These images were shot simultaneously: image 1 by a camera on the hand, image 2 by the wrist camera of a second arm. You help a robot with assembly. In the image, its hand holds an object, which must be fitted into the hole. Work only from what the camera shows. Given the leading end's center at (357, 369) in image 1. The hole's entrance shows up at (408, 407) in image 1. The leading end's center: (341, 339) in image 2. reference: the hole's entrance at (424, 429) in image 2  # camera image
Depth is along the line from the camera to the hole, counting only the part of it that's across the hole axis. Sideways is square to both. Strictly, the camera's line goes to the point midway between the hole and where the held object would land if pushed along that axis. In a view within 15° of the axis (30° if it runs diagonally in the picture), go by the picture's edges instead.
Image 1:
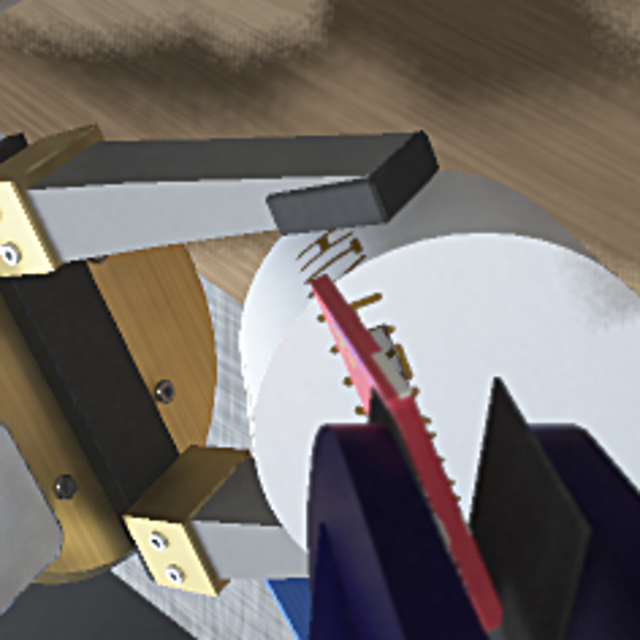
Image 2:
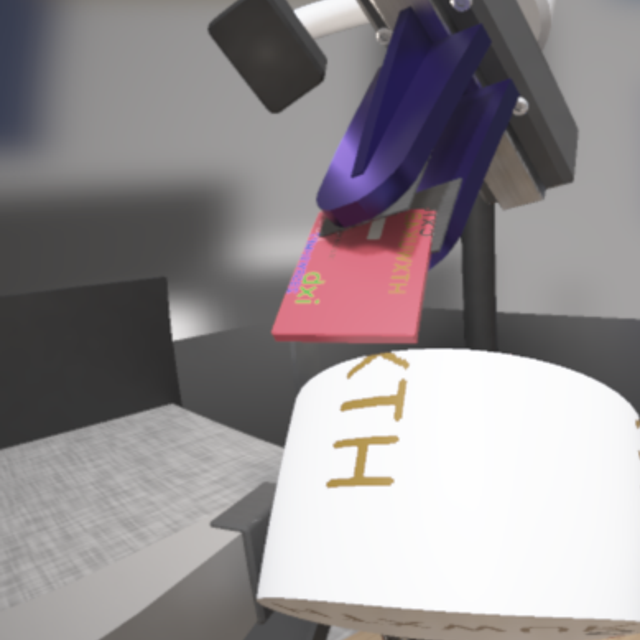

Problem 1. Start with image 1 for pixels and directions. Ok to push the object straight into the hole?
Not yet. Tilt the object's tail end 5 deg to the left, pivoting on its leading end. Shift the object 4 mm to the right and 14 mm away from the viewer. Then push it straight in.
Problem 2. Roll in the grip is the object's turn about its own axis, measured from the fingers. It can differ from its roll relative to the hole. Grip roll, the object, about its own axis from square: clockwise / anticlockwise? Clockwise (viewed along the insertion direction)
anticlockwise
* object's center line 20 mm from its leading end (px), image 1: (408, 450)
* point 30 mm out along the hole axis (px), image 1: (470, 549)
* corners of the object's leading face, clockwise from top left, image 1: (308, 280), (326, 272), (403, 453), (386, 460)
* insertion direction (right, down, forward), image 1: [0.05, -0.35, 0.94]
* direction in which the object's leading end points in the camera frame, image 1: [-0.02, -0.29, 0.96]
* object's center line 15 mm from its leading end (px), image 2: (359, 273)
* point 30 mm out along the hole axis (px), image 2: (443, 273)
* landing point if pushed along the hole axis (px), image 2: (324, 412)
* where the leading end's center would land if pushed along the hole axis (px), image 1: (340, 322)
